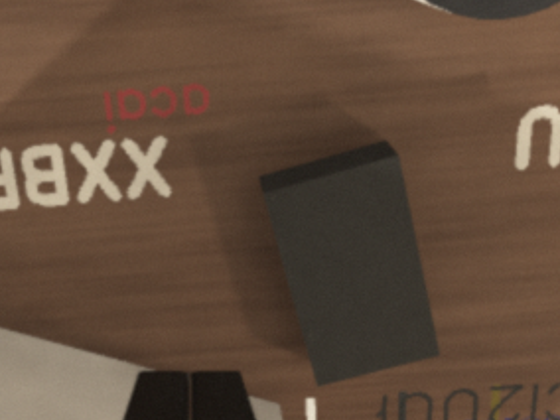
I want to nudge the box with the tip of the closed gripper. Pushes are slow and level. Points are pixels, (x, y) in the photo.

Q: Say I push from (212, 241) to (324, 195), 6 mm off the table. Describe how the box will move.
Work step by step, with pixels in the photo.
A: In the photo, it goes mostly right.
The center of mass is at (350, 267). Projected to the push's height, it's at (348, 262).
The push's line passes above the center of mass.
Pushing right, above the center of mass, turns it clockwise.
Answer: It slides, and turns clockwise by about 35° (seen from above).
